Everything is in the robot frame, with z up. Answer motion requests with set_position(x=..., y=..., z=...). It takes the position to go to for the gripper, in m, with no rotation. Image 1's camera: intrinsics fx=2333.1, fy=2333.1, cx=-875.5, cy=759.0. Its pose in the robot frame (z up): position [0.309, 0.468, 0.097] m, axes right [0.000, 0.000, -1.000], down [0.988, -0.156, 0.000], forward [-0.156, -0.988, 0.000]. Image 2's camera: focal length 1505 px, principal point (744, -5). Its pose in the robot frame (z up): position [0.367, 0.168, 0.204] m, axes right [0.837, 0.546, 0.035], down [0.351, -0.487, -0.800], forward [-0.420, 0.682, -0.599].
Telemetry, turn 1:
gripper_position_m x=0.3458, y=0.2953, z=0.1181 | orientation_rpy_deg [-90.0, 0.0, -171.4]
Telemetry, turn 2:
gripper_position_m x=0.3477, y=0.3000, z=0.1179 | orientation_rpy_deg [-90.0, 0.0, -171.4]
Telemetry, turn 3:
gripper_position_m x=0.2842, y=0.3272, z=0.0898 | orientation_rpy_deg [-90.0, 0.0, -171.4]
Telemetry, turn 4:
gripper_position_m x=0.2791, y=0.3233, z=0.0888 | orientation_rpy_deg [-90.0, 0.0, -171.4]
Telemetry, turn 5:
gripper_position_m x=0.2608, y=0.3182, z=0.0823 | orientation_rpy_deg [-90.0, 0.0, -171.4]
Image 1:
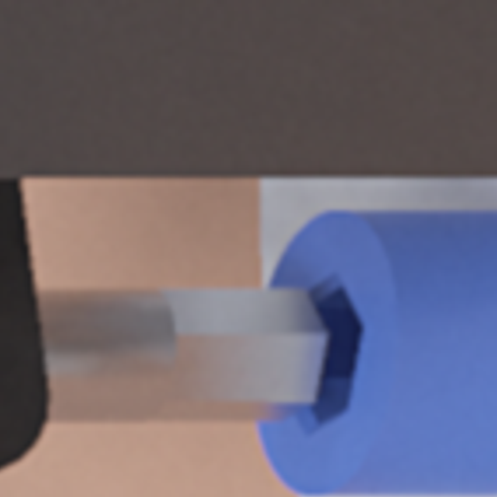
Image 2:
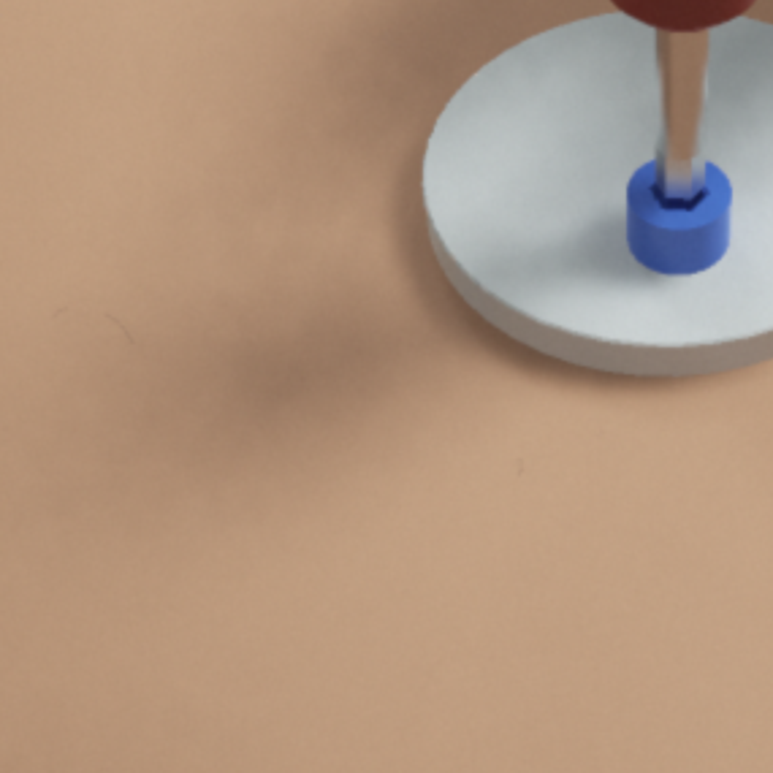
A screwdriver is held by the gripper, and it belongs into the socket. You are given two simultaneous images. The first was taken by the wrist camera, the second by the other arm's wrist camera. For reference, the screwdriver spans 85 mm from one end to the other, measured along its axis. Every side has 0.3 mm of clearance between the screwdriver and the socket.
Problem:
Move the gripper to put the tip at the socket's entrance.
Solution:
set_position(x=0.2607, y=0.3181, z=0.0809)
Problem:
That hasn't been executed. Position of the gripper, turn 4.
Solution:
x=0.2791, y=0.3233, z=0.0888
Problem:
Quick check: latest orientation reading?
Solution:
[-90.0, 0.0, -171.4]
